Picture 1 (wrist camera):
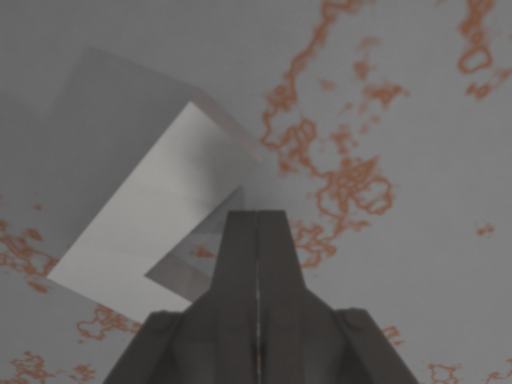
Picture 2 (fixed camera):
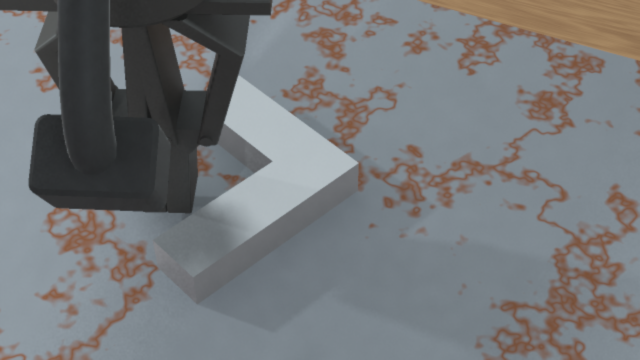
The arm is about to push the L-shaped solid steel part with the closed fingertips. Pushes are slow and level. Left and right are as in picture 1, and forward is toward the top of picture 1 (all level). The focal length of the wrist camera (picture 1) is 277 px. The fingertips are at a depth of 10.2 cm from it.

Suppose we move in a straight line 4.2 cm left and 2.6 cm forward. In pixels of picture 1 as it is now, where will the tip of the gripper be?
[124, 173]

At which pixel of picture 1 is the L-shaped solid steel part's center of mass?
[164, 251]

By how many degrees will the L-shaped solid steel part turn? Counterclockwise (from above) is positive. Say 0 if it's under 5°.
40

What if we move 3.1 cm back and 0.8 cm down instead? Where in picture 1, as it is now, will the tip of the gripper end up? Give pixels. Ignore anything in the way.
[256, 277]

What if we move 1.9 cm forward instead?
[257, 189]

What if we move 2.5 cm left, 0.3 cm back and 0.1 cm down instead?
[190, 240]
